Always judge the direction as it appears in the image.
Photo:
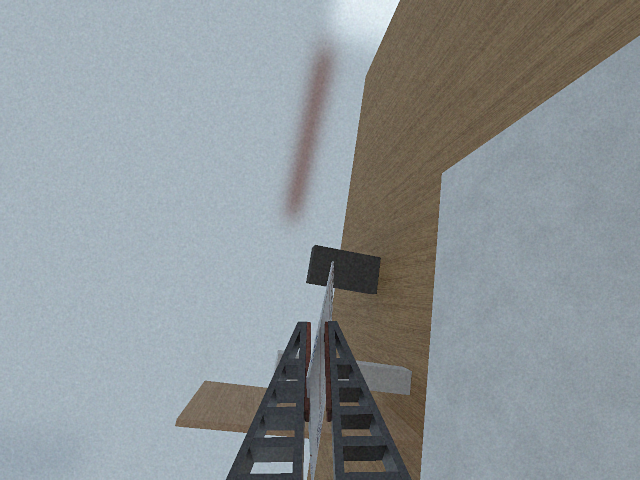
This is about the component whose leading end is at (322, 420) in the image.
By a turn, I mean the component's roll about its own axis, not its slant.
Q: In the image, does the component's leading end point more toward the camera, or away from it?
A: Away

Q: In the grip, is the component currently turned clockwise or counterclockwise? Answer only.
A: Clockwise
